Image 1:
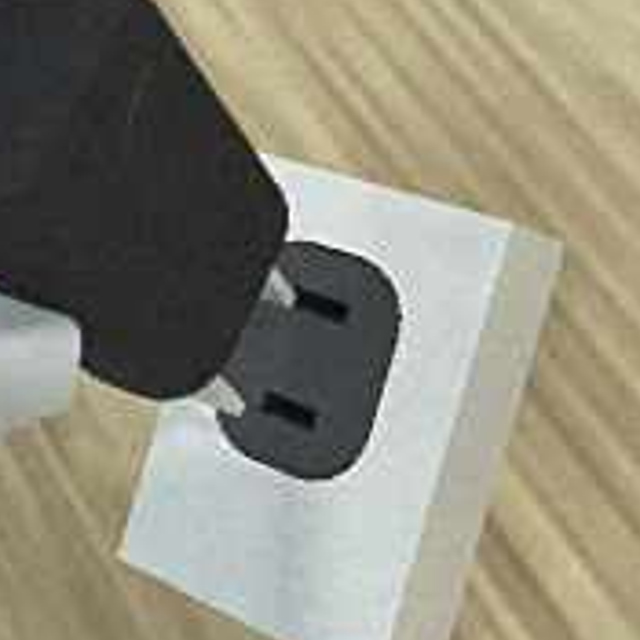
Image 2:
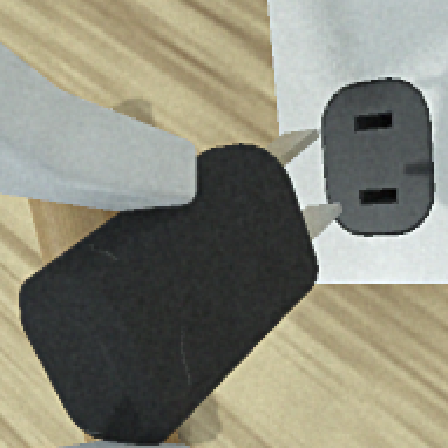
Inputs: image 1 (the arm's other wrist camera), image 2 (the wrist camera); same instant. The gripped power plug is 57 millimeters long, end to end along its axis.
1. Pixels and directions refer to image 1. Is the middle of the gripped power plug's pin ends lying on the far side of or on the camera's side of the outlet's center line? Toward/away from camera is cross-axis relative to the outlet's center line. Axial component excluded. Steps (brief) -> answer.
Image 1: tip at (244, 347), outlet at (303, 358)
Image 2: tip at (314, 171), outlet at (375, 159)
Let g be the gap along the axis, d the offset away from image 1's camera, and s the offset downward in image 1
s ≈ -0.4 mm
In image 1 it looks 6.3 mm out along the axis: 0.46 g + 0.89 d = 6.3
In image 2 it looks 9.7 mm out along the axis: 0.48 g - 0.86 d + 0.17 s = 9.7
Solving: g = 17.2 mm, d = -1.8 mm
So: camera's side
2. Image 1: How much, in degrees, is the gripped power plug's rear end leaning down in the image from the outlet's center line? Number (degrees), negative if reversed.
-20
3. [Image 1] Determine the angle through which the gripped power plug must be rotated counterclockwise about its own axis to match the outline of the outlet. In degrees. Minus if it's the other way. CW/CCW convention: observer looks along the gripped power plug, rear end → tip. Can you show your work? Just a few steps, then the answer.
Across its tip, its midline runs from (215, 408) to (271, 288)
Matched to the outlet, that would run from (213, 407) to (273, 289)
So it's rolled about 2° counterclockwise
So: -2
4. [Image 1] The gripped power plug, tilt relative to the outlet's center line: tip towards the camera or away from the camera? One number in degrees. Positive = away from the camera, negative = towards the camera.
6
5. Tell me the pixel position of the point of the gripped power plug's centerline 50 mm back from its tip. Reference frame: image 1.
(21, 96)
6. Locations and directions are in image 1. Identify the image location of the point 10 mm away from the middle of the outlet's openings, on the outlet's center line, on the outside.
(262, 353)
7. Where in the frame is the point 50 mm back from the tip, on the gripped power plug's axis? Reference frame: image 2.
(116, 344)
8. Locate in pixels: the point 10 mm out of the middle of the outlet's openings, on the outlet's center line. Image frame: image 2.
(346, 162)
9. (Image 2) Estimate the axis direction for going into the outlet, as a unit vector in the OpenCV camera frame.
[0.59, -0.21, 0.78]
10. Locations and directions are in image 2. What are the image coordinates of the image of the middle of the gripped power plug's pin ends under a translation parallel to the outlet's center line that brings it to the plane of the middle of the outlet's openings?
(367, 164)
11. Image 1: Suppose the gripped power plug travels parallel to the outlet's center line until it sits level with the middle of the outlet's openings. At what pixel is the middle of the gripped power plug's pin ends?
(318, 356)
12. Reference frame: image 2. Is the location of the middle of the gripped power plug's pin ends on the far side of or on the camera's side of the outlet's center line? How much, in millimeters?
far side, 1.7 mm
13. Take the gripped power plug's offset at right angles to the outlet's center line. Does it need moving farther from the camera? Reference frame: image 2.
No.
